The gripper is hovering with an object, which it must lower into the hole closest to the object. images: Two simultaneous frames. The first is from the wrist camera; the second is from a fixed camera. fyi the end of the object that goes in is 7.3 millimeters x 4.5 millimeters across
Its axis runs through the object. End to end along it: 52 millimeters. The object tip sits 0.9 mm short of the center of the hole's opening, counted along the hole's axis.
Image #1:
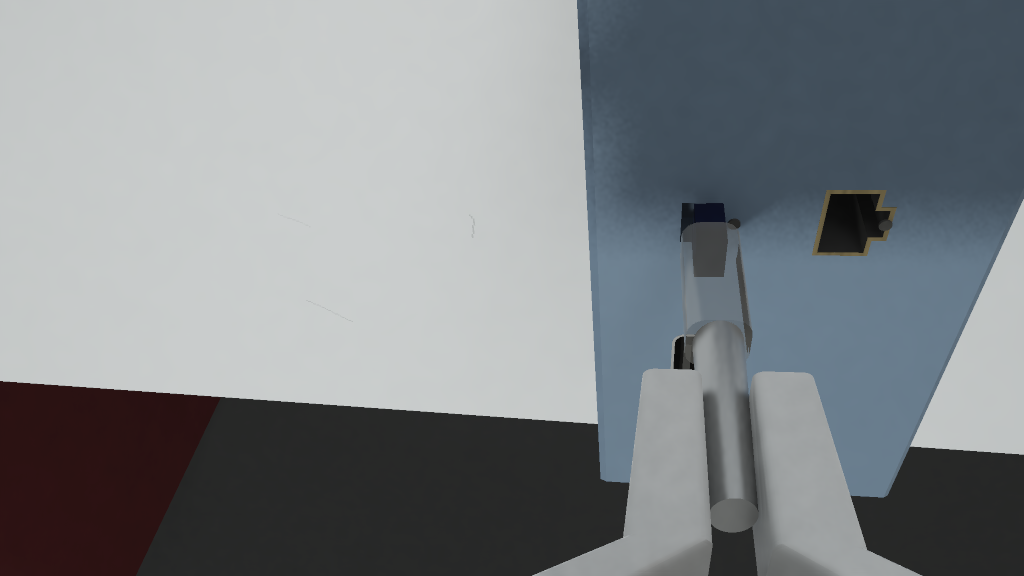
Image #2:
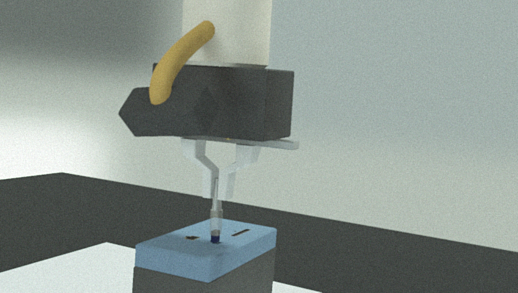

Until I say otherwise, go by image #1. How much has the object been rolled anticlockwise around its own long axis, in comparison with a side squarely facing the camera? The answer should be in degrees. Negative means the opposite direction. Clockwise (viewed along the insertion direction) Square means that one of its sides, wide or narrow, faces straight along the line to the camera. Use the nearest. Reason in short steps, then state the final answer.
Across its leading end, its midline runs from (692, 220) to (721, 220)
Square to the camera, that would run from (692, 221) to (721, 218)
So it's rolled about 8° clockwise
Answer: -8
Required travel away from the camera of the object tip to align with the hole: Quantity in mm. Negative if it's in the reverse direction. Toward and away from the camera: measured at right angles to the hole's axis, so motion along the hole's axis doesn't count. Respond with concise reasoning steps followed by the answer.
Image #1: leading end at (707, 220), hole at (698, 223)
Image #2: leading end at (215, 241), hole at (217, 242)
Let g be the gap along the axis, d the offset away from image #1's camera, and s the offset to the right in image #1
s ≈ 1.4 mm
In image #1 it looks -0.3 mm out along the axis: 0.66 g + 0.75 d - 0.01 s = -0.3
In image #2 it looks 0.7 mm out along the axis: 0.97 g + 0.24 d + 0.09 s = 0.7
Solving: g = 0.9 mm, d = -1.2 mm
Answer: 1.2
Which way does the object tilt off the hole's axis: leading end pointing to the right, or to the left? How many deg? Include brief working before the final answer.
Leading end at (707, 220)
50 mm back along its center line: (732, 502)
If it were straight, that would be at (725, 507)
The difference has a component of 7.0 px to the right
At about 9.08 px/mm, that's 7.0 / 9.08 = 0.8 mm
Its rear end leans asin(0.8 / 50) = 1° that way, so its leading end points to the left
Answer: Left, 1°
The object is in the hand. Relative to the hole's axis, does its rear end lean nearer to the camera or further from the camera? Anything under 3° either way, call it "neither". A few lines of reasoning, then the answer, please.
If it were straight, the object would be seen about 41° from end-on
It's seen about 40° from end-on
Its rear end leans 41 - 40 = 1° nearer to the camera, so its leading end points further from the camera
Answer: neither
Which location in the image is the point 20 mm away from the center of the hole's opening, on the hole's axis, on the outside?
(703, 315)
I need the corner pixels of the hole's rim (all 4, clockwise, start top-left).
(682, 203), (718, 203), (714, 242), (679, 241)
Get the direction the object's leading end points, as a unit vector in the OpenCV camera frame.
[0.11, -0.70, 0.71]
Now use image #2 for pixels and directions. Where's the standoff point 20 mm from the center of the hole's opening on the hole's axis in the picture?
(218, 218)
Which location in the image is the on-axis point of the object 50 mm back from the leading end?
(218, 180)
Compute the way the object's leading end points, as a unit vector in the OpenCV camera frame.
[-0.06, 0.99, 0.11]
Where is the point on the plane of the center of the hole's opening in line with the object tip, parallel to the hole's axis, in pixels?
(215, 242)
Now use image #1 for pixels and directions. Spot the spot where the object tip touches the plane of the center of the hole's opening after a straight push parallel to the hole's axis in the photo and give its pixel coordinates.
(706, 216)
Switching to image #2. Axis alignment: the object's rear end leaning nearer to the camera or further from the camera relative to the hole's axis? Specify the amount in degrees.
Nearer, 1°
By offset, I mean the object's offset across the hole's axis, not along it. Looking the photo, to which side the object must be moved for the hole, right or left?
Right
